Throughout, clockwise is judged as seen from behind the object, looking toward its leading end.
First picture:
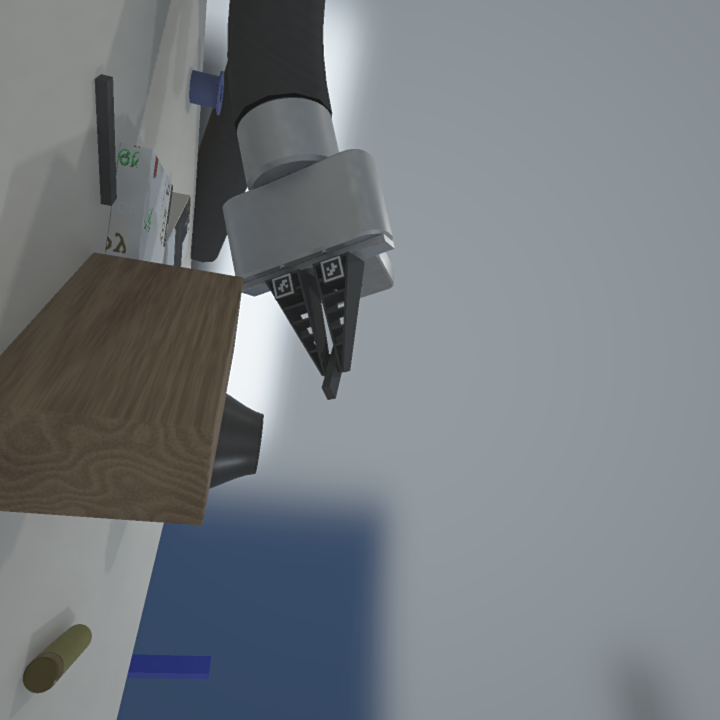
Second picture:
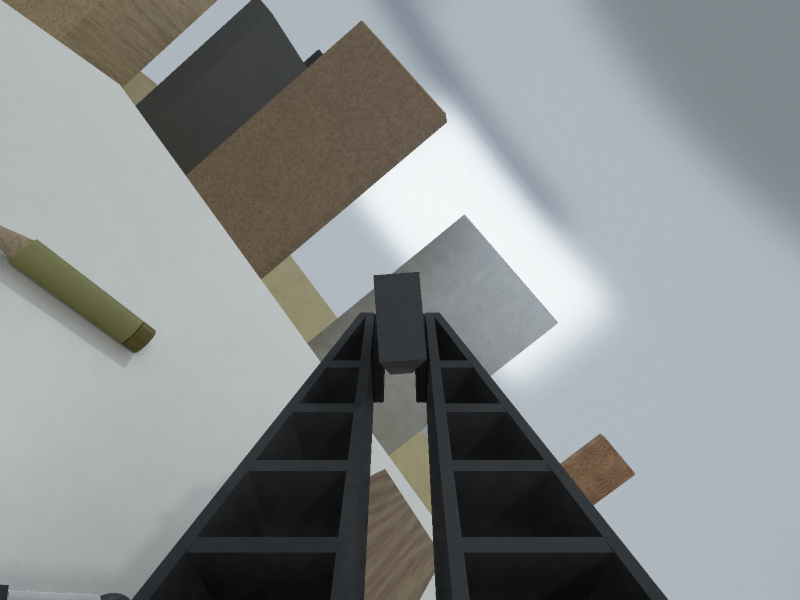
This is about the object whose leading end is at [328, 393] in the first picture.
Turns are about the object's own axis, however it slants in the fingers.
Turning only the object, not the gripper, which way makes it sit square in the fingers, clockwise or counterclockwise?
Clockwise
